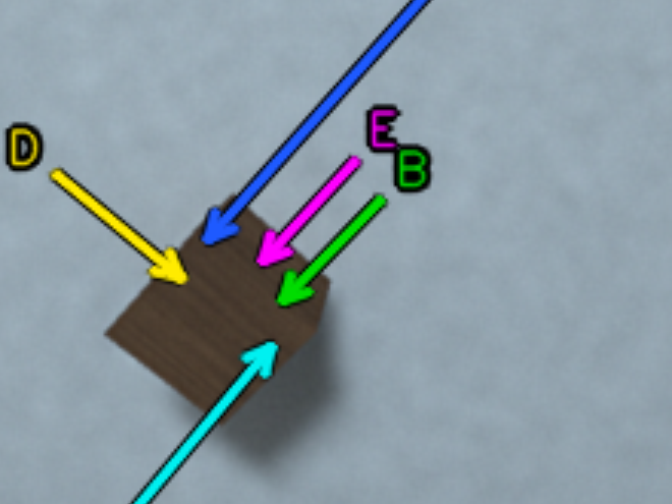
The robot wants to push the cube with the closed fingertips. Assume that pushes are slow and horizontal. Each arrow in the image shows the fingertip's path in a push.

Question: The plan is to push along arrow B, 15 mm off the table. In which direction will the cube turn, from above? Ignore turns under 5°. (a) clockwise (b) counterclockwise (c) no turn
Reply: a
